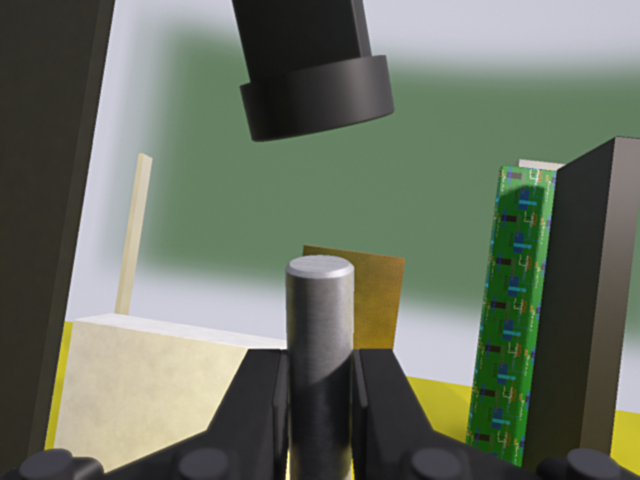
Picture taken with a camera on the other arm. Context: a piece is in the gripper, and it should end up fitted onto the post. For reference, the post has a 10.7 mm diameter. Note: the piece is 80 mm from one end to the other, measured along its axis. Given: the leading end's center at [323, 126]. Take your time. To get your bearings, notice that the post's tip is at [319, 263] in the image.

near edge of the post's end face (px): [319, 272]
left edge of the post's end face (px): [289, 263]
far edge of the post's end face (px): [319, 255]
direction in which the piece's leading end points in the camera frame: [0.20, 0.94, 0.26]
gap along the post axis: 20.6 mm
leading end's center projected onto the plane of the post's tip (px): [323, 259]
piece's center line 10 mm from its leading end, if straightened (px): [322, 55]
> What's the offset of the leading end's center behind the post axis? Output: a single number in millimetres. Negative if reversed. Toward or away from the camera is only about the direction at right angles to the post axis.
1.9
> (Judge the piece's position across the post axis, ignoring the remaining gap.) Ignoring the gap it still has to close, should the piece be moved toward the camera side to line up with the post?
Yes
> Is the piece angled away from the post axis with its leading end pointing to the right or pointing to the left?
right
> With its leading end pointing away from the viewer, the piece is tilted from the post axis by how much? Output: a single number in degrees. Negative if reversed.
2
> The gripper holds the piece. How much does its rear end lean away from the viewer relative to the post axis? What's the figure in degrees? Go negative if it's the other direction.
-2
